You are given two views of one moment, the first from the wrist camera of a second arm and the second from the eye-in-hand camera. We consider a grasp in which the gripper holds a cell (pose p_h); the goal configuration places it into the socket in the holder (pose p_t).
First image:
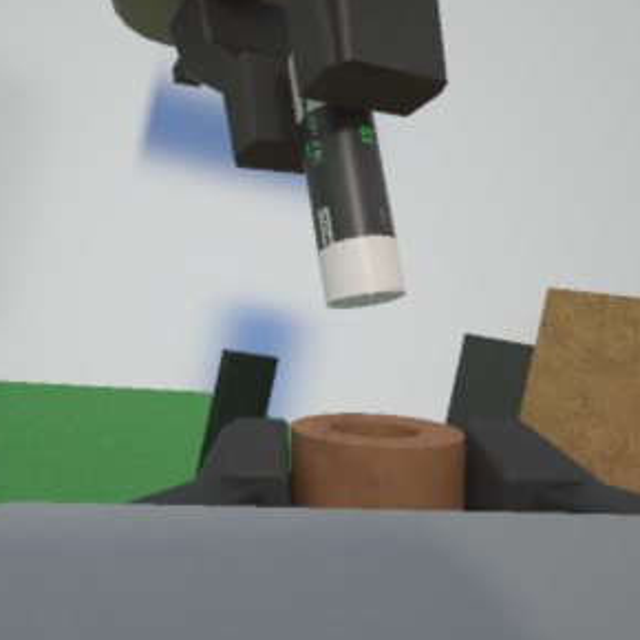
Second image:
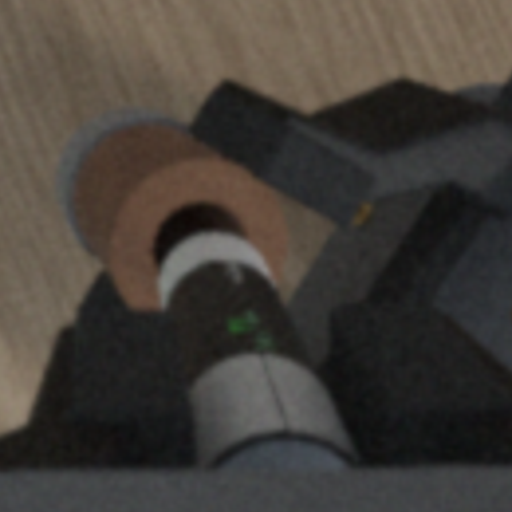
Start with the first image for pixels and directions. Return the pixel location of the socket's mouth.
(374, 427)

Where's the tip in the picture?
(365, 301)

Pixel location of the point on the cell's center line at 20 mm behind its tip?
(348, 198)

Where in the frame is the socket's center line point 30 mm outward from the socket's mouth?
(374, 253)

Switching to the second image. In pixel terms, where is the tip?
(214, 283)

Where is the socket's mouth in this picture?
(199, 248)

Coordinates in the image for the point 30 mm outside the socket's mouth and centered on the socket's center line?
(270, 316)

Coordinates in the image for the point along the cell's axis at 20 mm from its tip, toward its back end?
(234, 349)

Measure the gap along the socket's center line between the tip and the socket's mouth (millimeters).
22

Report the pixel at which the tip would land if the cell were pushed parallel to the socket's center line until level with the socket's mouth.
(170, 238)

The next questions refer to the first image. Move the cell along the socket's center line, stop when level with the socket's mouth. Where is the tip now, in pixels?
(365, 422)

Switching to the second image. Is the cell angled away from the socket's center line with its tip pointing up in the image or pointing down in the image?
up

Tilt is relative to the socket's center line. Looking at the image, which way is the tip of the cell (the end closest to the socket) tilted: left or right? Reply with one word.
right

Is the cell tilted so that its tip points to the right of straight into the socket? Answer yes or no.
yes

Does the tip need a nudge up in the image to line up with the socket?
no
